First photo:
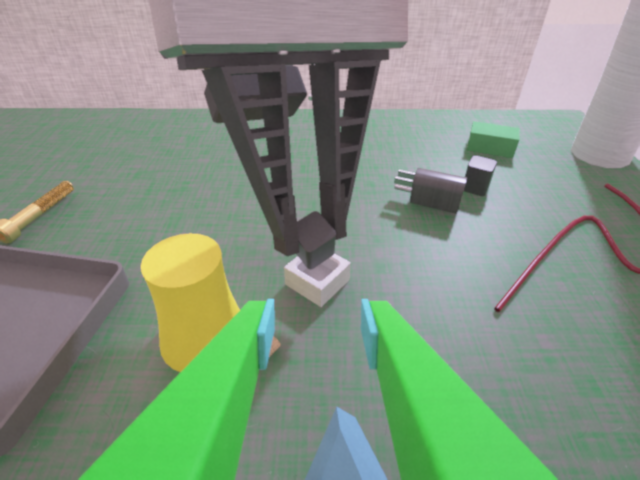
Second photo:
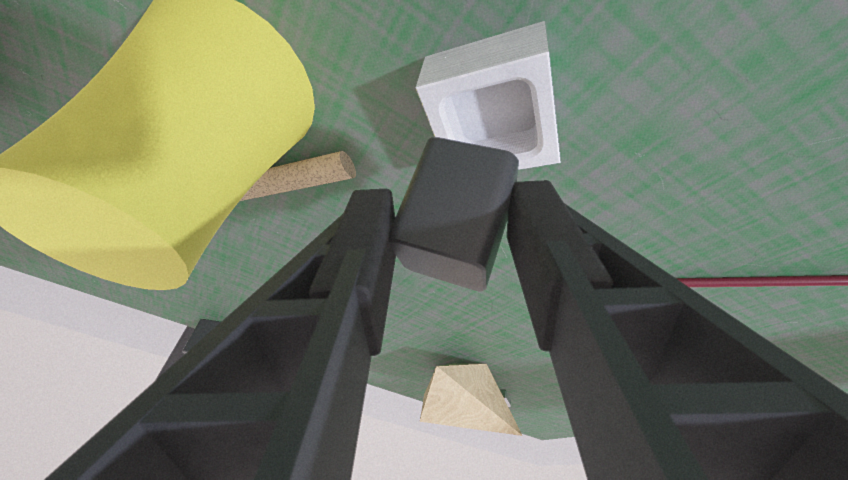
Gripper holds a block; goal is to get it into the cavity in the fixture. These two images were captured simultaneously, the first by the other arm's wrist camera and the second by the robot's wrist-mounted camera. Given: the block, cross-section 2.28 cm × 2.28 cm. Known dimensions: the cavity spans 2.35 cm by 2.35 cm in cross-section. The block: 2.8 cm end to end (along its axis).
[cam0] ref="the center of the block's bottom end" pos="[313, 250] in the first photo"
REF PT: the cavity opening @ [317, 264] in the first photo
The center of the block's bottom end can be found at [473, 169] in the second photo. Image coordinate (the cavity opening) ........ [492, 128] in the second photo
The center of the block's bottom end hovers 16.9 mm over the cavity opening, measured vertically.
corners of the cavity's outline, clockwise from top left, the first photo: [294, 266], [315, 249], [340, 263], [320, 281]
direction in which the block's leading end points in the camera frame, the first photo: [0.02, 0.47, 0.88]
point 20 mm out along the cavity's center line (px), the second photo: [489, 175]
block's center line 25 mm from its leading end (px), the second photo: [442, 256]
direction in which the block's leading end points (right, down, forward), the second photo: [0.34, -0.89, 0.31]
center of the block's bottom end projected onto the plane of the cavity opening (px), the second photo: [477, 130]
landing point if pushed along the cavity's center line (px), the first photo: [313, 267]

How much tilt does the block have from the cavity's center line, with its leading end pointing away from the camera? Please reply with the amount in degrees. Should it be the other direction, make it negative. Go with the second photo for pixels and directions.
-18

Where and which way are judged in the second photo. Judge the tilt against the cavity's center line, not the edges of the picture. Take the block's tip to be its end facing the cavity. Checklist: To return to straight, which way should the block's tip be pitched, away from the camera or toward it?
The tip should be pitched 18° away from the camera.

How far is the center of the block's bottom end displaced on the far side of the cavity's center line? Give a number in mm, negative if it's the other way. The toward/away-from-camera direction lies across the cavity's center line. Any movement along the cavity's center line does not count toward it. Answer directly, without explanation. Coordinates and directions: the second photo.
0.9

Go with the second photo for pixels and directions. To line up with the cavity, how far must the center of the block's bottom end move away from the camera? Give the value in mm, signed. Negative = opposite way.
-0.9

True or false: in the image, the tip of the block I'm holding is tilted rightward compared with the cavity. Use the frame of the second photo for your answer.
True

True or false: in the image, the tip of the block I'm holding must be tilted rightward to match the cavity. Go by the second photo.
False

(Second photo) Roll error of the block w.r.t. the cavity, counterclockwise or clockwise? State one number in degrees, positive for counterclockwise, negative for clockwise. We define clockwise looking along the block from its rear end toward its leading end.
-15

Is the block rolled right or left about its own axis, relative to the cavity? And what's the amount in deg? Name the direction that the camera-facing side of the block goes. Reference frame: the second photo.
right, 15°

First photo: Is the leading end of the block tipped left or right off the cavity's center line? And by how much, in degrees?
right, 1°
